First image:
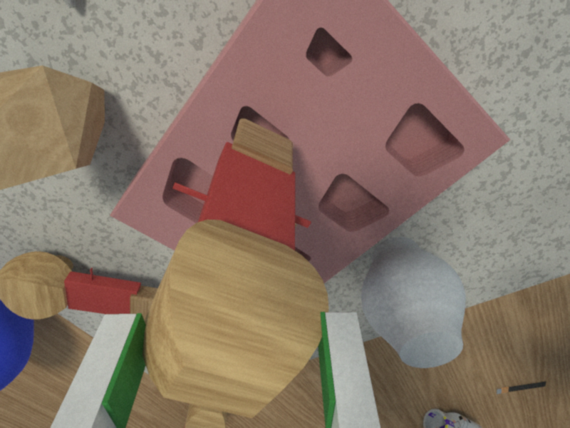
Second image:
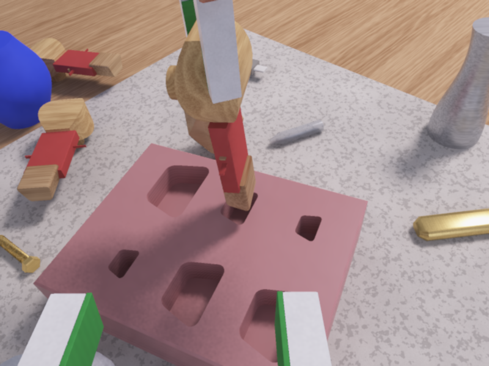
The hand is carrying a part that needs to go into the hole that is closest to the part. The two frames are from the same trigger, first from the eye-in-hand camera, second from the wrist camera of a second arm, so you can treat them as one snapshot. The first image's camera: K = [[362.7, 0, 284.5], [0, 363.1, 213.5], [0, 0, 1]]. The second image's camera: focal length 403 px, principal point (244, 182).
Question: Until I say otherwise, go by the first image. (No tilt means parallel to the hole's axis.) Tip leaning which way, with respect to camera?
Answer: Toward the camera.
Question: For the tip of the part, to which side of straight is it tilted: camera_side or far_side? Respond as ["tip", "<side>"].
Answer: ["tip", "camera_side"]
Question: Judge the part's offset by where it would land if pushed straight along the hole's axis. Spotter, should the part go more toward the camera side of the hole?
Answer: No
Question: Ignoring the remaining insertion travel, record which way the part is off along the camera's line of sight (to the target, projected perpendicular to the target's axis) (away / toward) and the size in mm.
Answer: Toward, 2.1 mm
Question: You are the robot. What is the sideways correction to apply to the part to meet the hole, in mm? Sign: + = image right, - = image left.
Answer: -1.7 mm
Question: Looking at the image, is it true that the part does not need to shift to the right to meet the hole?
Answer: Yes
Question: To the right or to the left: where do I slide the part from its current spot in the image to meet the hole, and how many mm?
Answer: To the left, 1.7 mm
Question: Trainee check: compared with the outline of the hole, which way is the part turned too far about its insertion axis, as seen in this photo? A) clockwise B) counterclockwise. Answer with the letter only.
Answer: B
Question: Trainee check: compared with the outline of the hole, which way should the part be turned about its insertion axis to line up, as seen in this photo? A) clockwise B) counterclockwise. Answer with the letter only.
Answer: A
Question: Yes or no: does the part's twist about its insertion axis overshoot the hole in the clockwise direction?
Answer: No
